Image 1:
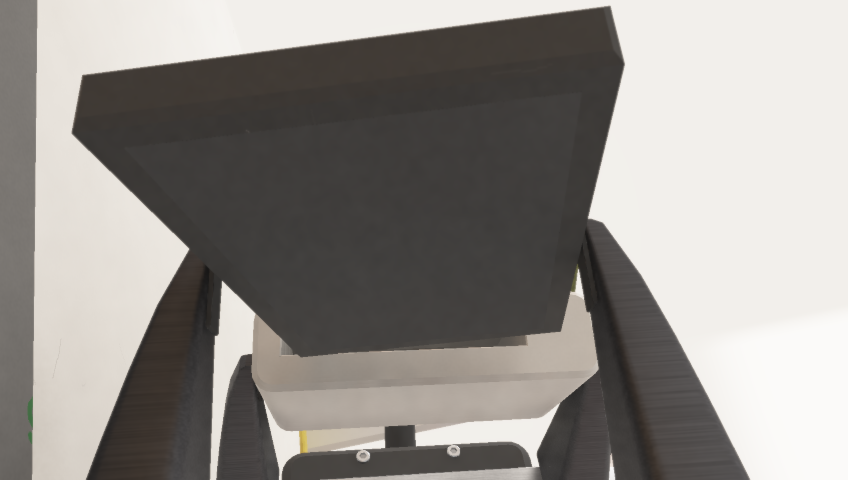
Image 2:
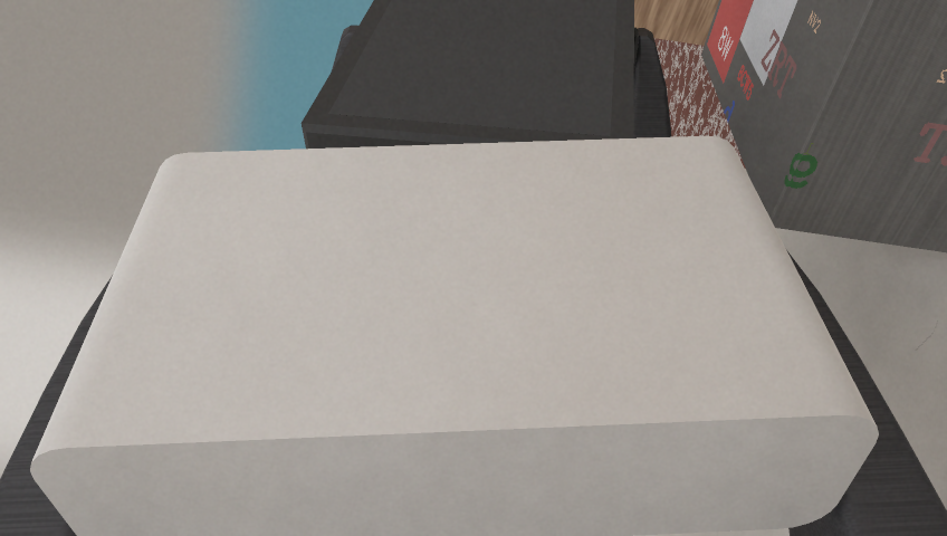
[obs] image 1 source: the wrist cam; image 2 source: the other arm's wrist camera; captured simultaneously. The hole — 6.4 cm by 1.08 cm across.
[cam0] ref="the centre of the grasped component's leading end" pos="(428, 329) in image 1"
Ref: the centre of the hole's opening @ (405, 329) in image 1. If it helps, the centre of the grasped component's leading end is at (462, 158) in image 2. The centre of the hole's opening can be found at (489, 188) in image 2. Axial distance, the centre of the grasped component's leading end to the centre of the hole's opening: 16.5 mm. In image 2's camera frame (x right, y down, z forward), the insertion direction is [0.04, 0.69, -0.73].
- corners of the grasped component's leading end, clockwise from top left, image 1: (306, 329), (550, 304), (554, 328), (306, 353)
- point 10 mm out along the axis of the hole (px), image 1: (407, 317)
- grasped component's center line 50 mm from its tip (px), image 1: (398, 240)
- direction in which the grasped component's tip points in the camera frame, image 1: [0.11, 0.42, 0.90]
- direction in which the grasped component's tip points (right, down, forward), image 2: [-0.16, 0.68, -0.72]
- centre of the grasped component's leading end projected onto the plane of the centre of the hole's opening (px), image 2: (465, 215)
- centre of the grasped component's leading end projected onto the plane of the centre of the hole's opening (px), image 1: (422, 349)
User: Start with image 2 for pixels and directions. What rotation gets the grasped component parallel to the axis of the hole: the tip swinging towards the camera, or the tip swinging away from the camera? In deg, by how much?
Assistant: away, 1°
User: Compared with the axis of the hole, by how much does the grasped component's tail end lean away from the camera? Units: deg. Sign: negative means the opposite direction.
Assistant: 1
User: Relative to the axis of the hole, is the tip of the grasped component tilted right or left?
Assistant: left
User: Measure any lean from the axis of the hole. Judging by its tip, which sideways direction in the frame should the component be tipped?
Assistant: Right
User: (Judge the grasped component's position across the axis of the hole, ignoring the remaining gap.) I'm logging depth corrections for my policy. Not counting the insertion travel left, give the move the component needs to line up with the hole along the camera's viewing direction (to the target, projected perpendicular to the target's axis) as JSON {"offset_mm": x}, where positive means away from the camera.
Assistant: {"offset_mm": -5.3}
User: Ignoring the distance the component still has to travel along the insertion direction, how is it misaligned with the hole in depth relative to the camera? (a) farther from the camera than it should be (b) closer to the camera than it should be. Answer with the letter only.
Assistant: a
